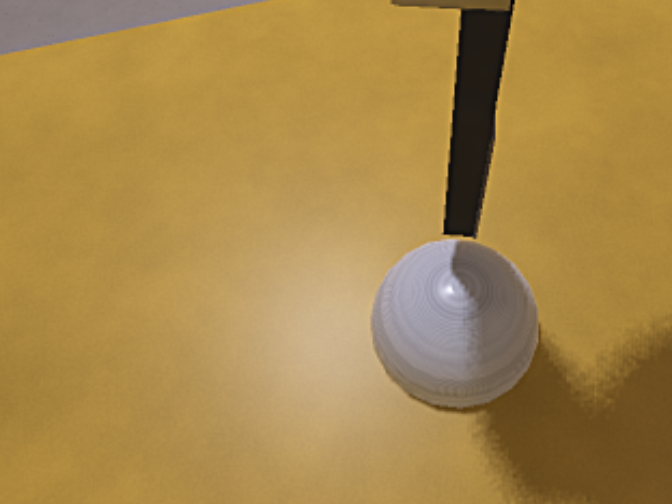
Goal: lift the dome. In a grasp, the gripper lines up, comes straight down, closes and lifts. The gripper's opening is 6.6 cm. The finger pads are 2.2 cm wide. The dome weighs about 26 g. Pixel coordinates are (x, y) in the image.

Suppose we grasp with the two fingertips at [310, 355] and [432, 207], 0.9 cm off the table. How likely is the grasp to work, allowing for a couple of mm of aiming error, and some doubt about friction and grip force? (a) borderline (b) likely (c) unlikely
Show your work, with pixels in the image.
Way in: clear.
The fingers overlap it by 1.3 cm from their tips.
They meet a corner or a slope.
That's too steep for friction to hold.
Answer: c
